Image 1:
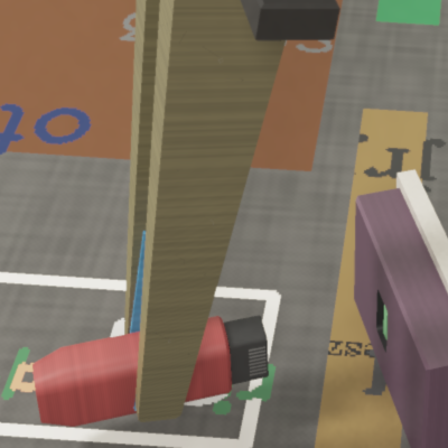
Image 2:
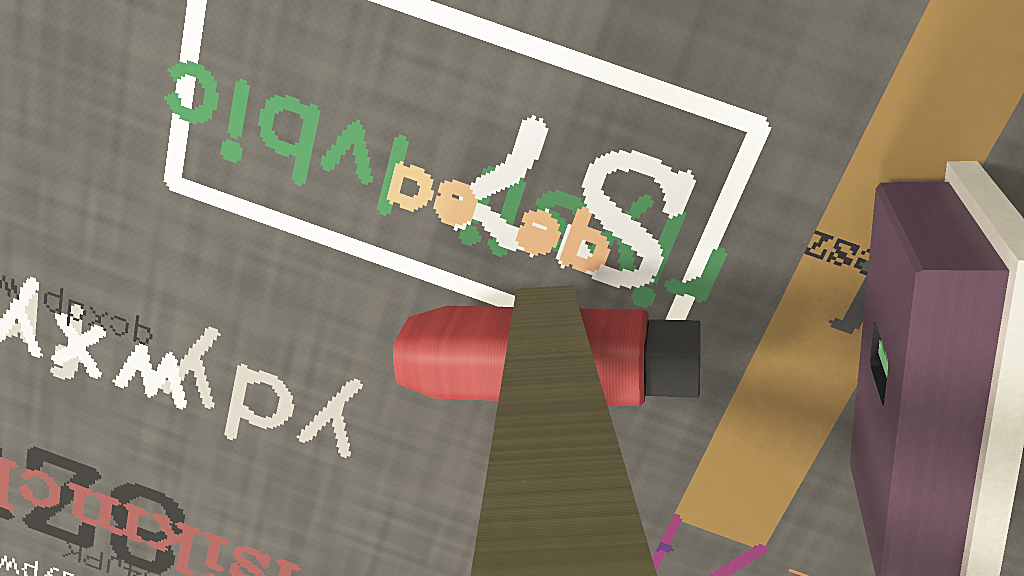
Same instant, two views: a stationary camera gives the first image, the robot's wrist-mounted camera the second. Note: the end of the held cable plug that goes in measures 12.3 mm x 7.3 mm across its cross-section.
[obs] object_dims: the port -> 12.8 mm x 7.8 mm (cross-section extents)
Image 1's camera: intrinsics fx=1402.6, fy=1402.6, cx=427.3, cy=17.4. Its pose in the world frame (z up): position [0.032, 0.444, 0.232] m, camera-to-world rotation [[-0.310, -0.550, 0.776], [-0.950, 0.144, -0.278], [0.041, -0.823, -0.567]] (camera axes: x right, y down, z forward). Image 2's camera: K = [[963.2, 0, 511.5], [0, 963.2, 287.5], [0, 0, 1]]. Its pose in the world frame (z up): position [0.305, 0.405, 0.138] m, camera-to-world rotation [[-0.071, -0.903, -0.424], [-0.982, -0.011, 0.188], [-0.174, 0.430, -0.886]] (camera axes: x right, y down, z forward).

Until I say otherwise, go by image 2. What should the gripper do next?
It's lined up and straight, so slide it straight in.

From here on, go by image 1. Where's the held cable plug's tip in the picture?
x=264, y=345

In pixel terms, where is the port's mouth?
x=381, y=321

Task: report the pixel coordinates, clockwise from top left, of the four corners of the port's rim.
x=377, y=287, x=387, y=313, x=386, y=355, x=376, y=328

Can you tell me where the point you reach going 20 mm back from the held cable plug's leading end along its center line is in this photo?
x=168, y=365

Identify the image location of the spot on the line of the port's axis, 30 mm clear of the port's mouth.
x=243, y=350

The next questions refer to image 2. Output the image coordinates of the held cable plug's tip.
x=700, y=358

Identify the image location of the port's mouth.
x=878, y=362

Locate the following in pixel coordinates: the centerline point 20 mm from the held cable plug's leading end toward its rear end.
x=568, y=354

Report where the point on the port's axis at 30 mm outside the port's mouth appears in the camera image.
x=670, y=357

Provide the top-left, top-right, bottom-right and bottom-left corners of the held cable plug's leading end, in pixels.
x=700, y=317, x=700, y=357, x=699, y=400, x=699, y=359

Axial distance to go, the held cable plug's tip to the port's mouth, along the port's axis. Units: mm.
25.5 mm

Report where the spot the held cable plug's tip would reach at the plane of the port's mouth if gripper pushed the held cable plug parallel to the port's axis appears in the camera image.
x=878, y=362

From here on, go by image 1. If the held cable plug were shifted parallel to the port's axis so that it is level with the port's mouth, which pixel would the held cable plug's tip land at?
x=381, y=321
